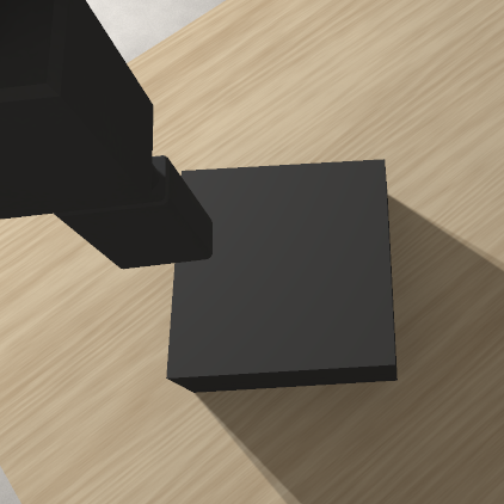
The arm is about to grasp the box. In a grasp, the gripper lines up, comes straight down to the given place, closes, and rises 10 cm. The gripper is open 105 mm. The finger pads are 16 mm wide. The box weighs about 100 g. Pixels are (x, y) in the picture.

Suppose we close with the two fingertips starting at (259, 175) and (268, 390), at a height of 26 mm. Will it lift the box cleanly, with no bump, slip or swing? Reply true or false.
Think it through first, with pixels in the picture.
Way in: clear.
The fingers overlap it by 18 mm from their tips.
Width at the pads: 97 mm
Once gripped, the pads press on it head-on.
Weight: about 100 g
Center of mass: (289, 275), 11 mm horizontally from the middle of where it's gripped
The pads can hold that.
Answer: true
